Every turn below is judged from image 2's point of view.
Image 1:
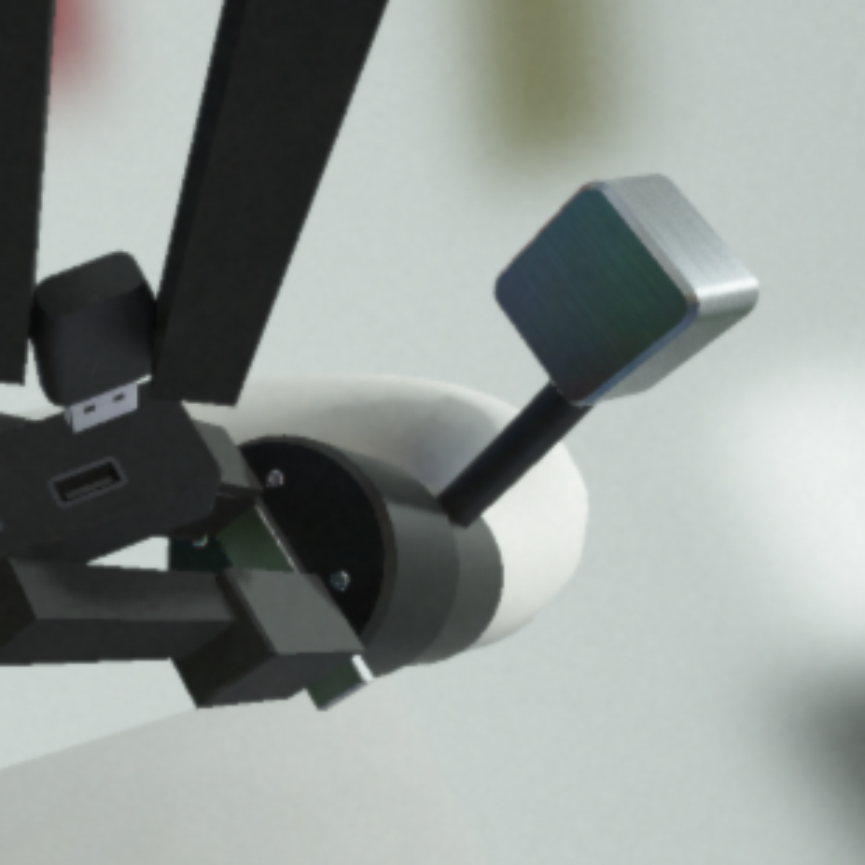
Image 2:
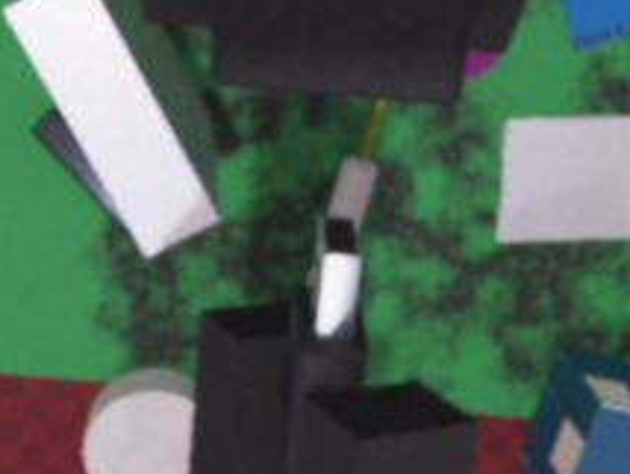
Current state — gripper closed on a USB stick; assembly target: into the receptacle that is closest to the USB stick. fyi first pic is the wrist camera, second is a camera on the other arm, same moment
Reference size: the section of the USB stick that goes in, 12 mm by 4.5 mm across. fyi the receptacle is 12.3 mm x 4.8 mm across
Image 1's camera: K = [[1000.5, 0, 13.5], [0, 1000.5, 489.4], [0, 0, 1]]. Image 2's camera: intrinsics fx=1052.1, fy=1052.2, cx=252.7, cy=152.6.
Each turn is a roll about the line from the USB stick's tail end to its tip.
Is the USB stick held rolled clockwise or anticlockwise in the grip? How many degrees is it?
Clockwise, 26°
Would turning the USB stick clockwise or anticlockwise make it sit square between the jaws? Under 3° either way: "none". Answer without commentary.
Anticlockwise
